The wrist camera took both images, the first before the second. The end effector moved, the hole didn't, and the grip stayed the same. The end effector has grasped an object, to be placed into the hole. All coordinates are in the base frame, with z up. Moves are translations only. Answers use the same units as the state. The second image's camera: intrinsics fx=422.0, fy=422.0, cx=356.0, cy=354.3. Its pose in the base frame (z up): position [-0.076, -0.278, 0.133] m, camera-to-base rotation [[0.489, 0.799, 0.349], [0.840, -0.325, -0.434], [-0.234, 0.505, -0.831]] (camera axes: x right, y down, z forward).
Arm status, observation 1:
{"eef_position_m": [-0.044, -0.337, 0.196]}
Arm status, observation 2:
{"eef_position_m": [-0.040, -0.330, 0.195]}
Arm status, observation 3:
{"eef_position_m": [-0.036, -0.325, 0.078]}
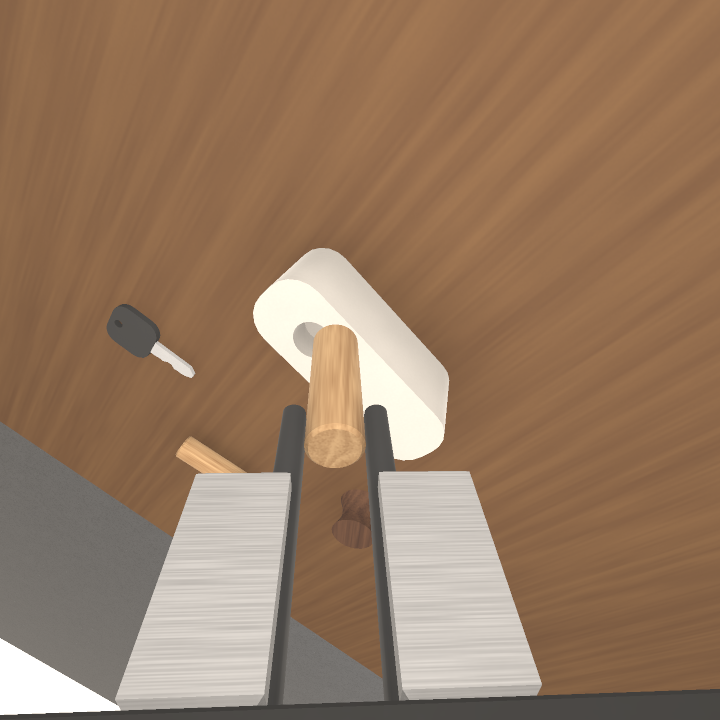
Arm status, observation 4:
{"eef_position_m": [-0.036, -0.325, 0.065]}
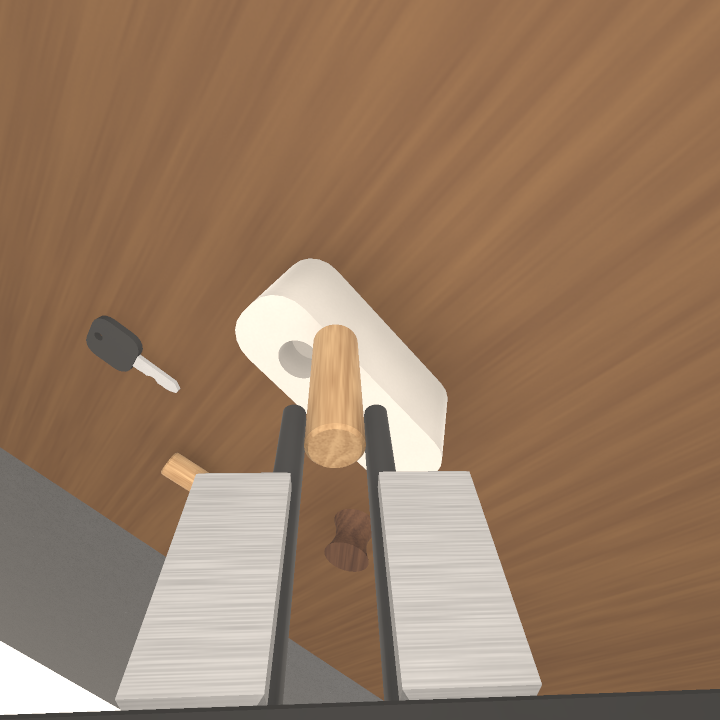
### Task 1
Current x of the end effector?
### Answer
-0.036 m
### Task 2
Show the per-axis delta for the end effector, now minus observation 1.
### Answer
[0.008, 0.012, -0.131]
